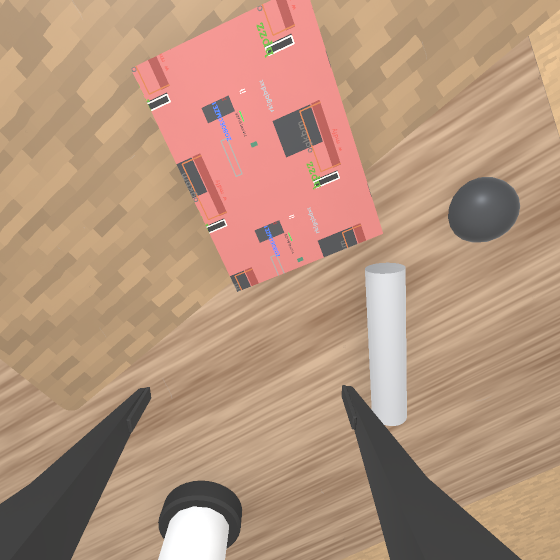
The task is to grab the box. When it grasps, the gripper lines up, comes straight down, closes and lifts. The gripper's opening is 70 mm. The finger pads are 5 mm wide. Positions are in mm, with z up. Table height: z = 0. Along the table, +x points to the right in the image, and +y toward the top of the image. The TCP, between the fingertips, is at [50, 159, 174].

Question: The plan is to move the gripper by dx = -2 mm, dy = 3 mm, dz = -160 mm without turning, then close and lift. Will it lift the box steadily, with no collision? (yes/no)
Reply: no
